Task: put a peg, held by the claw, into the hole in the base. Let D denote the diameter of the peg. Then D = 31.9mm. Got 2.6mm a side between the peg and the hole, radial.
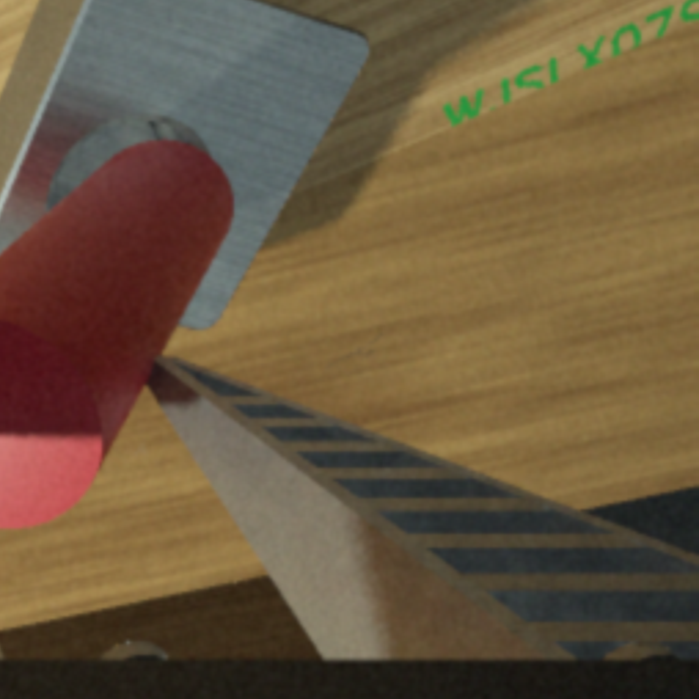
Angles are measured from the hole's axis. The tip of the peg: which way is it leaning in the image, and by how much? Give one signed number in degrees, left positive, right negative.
-33°
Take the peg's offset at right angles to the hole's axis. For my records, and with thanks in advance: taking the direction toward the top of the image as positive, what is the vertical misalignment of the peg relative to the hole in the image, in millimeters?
+1.9 mm
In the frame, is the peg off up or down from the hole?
up
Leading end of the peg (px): [156, 209]
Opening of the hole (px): [129, 198]
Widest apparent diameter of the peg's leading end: 149 px
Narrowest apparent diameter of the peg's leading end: 135 px
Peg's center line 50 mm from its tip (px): [104, 273]
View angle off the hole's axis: 28 degrees
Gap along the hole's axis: 15.4 mm
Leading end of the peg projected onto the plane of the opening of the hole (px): [131, 190]
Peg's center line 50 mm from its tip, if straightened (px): [266, 288]
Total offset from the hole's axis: 1.9 mm
